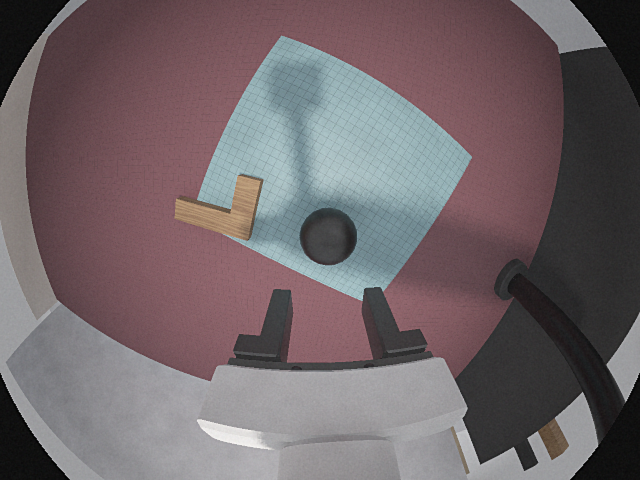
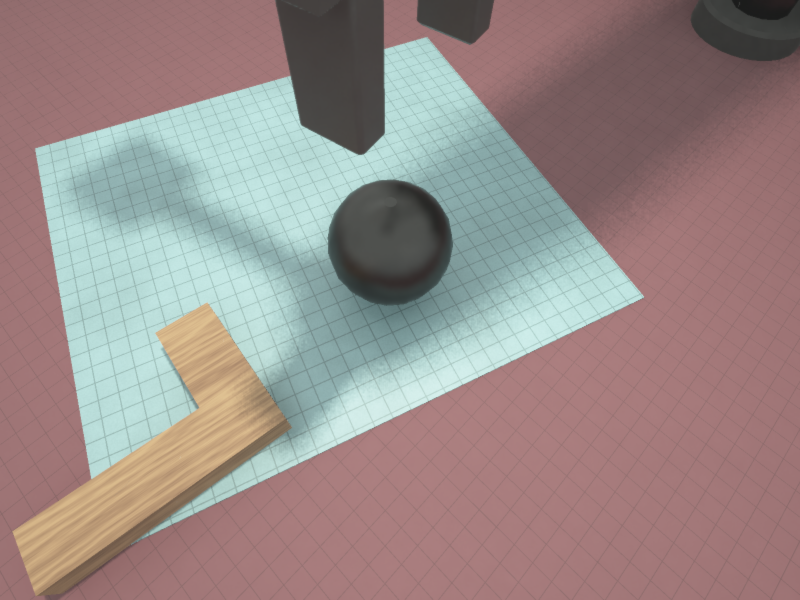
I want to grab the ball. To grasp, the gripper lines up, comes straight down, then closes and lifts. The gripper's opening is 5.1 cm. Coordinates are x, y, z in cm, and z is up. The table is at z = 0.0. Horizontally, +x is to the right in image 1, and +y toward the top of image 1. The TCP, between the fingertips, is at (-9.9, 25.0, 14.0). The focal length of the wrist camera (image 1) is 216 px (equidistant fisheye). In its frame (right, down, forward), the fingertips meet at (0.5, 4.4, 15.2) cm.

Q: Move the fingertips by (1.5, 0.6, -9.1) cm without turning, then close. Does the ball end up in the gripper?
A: No.

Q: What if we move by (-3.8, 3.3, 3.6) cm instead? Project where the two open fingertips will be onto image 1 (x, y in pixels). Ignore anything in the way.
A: (214, 290) and (306, 292)

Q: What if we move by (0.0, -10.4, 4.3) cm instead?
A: (298, 413) and (354, 411)

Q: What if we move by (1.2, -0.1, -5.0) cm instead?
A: (310, 269) and (364, 267)

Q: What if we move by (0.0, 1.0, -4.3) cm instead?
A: (296, 261) and (354, 260)

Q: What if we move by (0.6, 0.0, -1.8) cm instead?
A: (301, 287) and (365, 285)

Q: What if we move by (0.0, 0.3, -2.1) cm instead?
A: (294, 281) and (357, 280)

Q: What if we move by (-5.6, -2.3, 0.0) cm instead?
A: (228, 319) and (288, 322)

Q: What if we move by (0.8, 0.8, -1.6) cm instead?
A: (304, 280) and (369, 278)
